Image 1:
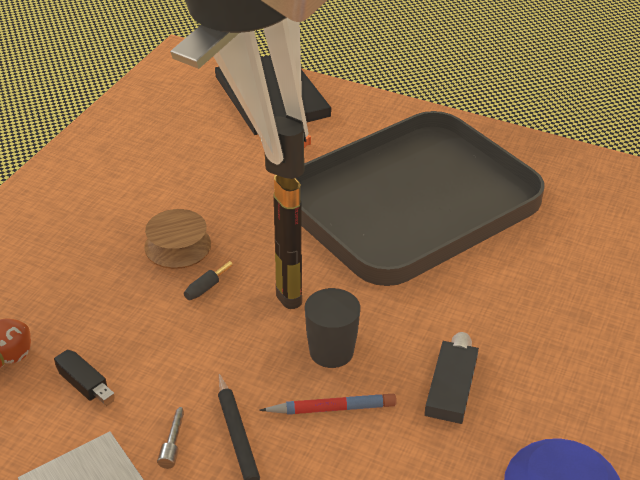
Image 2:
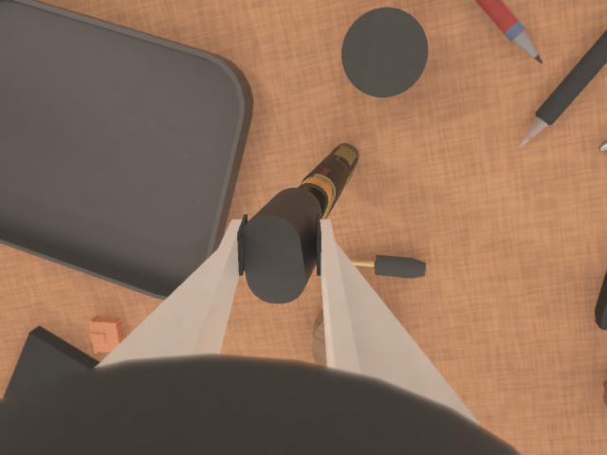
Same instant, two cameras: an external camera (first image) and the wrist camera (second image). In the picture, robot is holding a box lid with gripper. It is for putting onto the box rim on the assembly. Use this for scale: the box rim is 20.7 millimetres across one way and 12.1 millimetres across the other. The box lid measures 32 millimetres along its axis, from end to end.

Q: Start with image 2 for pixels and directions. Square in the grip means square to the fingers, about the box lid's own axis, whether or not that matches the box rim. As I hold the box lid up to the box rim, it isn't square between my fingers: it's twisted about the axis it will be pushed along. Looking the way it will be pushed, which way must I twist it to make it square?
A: Clockwise
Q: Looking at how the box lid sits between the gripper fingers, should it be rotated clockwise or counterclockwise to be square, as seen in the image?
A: Clockwise
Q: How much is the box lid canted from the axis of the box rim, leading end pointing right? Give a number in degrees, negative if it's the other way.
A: 1
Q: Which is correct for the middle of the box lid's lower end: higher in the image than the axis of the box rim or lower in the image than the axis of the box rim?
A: Lower
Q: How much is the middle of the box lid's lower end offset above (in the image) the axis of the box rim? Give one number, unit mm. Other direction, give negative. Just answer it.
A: -2
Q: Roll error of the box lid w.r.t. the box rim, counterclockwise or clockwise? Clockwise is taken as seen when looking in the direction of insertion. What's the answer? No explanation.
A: Counterclockwise
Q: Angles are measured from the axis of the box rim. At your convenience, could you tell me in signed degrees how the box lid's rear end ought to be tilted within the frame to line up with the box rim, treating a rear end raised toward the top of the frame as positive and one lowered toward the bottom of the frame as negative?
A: +2°
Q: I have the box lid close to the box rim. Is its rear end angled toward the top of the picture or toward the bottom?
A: Bottom
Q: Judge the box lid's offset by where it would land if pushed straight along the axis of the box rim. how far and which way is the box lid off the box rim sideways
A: 1 mm left
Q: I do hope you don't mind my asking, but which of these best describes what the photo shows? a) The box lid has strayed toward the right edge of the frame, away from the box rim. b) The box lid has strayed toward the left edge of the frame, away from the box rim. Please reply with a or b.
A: b
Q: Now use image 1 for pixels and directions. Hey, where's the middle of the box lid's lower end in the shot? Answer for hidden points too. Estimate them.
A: [284, 168]
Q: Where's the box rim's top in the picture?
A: [287, 181]
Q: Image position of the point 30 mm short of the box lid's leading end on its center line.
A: [283, 128]
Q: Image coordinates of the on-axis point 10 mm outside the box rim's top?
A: [286, 168]
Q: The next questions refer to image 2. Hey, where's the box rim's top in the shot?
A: [305, 212]
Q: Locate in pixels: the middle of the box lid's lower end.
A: [298, 225]
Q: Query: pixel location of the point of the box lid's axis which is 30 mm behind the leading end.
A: [274, 257]
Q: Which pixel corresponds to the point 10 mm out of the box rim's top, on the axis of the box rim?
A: [299, 220]
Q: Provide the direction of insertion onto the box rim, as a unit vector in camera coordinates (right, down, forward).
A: [0.19, -0.27, 0.94]
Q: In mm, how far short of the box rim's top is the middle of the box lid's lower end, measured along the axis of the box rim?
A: 8 mm
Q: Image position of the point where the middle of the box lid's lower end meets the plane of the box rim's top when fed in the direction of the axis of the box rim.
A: [302, 219]
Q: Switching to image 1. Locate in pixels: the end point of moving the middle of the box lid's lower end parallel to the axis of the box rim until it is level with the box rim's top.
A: [285, 179]
